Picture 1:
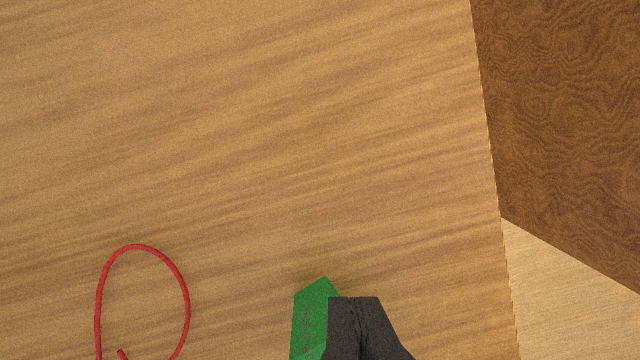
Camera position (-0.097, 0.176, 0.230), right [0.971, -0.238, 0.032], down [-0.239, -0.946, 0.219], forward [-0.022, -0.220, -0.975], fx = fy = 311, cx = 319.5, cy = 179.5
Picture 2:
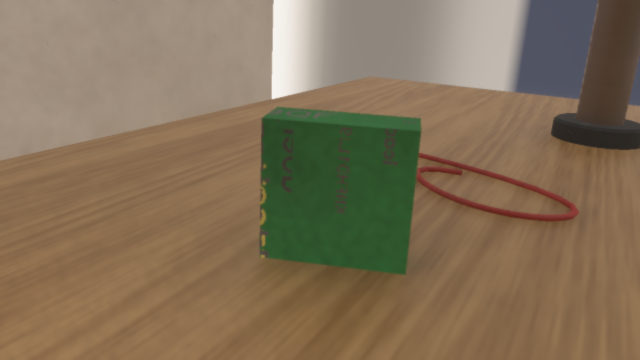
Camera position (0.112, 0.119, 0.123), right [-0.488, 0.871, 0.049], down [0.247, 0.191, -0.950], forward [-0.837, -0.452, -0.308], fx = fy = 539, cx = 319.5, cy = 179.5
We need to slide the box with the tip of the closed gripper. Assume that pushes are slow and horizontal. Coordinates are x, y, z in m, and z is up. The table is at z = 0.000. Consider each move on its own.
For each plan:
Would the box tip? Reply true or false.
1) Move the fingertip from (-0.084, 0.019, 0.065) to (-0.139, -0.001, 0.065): true
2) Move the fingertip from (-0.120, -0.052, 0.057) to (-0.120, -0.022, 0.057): false
